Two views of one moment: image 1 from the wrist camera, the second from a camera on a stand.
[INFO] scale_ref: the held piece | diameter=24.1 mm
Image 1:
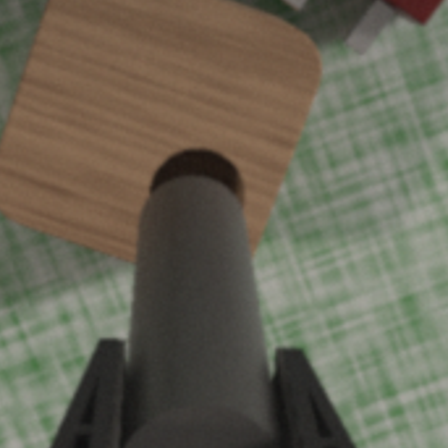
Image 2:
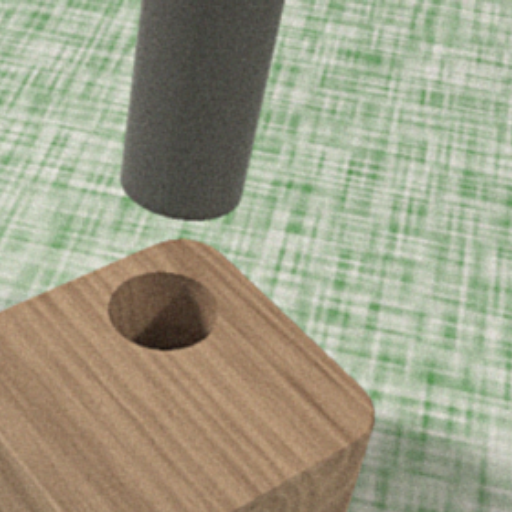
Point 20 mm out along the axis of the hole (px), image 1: (200, 213)
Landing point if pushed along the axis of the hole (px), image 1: (186, 191)
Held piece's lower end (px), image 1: (191, 227)
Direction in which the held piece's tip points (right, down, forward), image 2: [-0.15, 0.68, 0.72]
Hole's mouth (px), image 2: (163, 310)
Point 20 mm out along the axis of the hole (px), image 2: (168, 240)
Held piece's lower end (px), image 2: (181, 183)
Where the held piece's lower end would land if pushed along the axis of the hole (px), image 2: (171, 317)

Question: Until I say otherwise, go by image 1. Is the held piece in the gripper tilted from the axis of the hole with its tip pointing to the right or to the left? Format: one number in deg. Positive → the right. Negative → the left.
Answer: +1
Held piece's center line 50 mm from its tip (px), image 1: (195, 325)
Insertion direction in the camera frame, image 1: [0.02, -0.17, 0.99]

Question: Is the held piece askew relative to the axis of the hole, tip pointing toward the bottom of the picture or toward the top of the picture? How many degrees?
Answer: Up, 7°

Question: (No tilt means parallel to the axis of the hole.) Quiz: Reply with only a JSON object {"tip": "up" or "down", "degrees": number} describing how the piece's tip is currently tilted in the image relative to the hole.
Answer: {"tip": "up", "degrees": 7}
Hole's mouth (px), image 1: (197, 195)

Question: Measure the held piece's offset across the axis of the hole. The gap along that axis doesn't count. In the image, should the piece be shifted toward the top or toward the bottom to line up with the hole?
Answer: Toward the bottom

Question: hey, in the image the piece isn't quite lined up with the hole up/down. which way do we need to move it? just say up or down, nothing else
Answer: down

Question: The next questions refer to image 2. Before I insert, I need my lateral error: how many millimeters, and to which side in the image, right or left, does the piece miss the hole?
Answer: 1.8 mm, right

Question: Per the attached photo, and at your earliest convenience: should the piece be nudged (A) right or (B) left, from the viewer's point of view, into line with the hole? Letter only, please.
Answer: B
